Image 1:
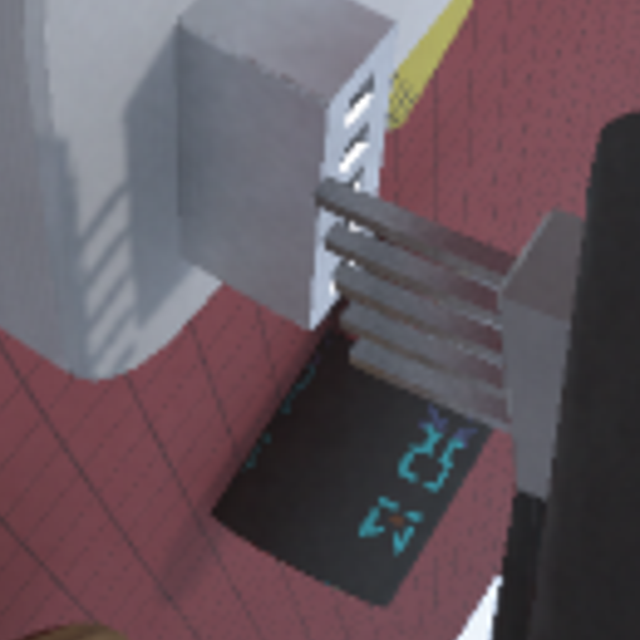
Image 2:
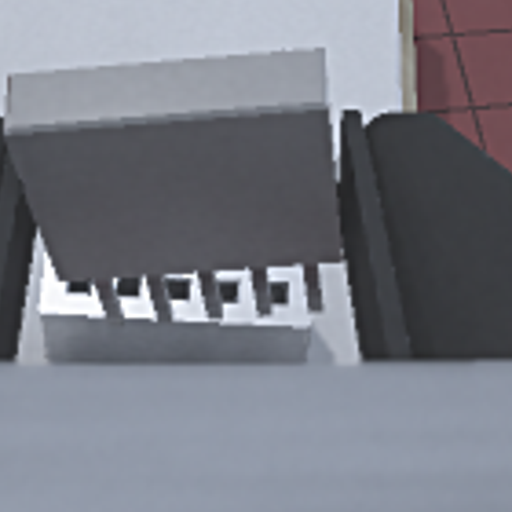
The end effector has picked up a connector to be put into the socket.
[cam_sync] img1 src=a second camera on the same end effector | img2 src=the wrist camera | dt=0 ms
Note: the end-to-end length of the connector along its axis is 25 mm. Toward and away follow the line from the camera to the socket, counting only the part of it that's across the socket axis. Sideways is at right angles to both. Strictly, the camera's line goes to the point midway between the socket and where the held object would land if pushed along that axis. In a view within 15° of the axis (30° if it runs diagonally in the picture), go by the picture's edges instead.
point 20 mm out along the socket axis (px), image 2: [175, 116]
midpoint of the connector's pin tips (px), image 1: [339, 276]
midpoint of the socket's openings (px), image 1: [350, 189]
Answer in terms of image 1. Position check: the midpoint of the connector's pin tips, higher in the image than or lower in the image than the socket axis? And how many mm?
lower, 3.7 mm
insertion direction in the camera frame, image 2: [0.00, 0.62, 0.79]
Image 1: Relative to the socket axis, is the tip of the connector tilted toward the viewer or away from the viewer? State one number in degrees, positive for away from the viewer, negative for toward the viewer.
6.9
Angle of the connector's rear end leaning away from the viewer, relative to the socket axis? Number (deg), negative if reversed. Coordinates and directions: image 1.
-6.9
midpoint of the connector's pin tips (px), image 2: [215, 313]
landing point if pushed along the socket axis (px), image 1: [315, 263]
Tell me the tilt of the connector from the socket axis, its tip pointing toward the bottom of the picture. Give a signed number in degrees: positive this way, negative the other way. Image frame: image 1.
3.4
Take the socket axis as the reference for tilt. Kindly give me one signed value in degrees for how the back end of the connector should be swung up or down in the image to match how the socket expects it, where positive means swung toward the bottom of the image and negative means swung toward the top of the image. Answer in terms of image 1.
+3.4°
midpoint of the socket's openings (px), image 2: [177, 288]
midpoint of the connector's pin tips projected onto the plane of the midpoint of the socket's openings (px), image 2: [215, 322]
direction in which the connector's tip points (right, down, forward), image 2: [0.13, 0.61, 0.78]
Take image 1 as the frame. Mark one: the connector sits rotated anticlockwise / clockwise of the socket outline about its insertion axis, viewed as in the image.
anticlockwise
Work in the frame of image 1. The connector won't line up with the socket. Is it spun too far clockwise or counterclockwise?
It's spun 3.5° too far counterclockwise.
